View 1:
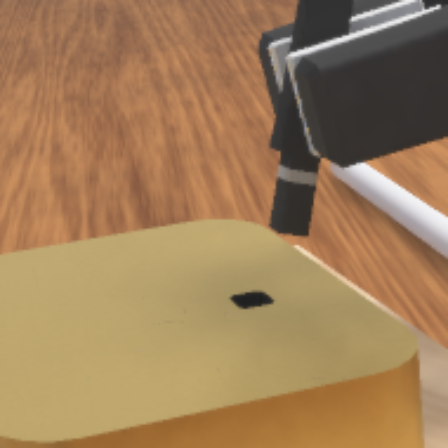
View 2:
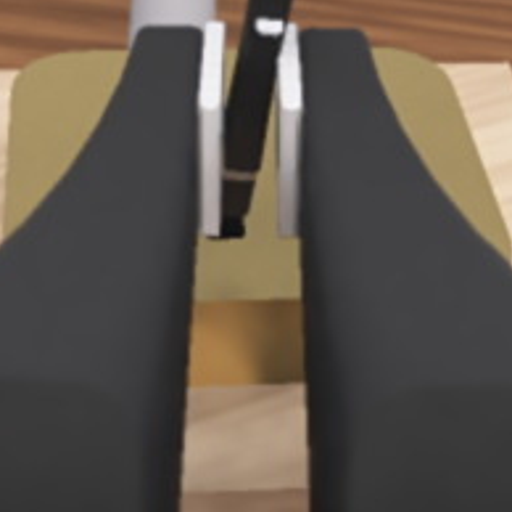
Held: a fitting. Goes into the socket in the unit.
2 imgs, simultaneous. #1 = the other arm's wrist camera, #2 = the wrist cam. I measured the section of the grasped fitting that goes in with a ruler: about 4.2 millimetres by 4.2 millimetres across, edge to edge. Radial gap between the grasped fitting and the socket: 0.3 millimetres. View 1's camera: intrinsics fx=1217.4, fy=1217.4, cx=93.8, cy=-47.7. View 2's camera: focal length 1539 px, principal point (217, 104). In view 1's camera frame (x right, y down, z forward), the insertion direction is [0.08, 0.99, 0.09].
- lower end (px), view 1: (288, 231)
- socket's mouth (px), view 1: (251, 299)
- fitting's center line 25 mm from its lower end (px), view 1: (320, 36)
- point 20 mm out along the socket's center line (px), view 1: (240, 144)
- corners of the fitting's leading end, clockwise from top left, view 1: (267, 226), (298, 230), (310, 237), (278, 233)
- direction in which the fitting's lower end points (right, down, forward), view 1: [-0.17, 0.99, -0.03]
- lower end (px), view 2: (230, 201)
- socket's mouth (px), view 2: (223, 226)
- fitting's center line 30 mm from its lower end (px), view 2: (267, 9)
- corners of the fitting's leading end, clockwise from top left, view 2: (211, 183), (249, 187), (249, 218), (210, 215)
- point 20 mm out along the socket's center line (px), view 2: (230, 79)
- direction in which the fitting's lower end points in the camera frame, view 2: [-0.11, 0.65, 0.76]
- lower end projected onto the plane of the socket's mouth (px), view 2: (227, 257)
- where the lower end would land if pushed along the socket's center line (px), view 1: (292, 291)
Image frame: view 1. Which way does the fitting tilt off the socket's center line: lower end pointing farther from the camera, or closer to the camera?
closer
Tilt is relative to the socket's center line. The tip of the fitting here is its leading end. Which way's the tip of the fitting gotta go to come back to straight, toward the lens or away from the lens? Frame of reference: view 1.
Away
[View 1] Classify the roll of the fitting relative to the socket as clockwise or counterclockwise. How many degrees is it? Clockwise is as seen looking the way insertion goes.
clockwise, 5°
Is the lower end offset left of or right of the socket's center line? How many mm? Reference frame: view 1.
right, 5.2 mm
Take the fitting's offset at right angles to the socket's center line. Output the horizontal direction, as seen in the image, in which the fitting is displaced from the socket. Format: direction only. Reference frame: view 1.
right
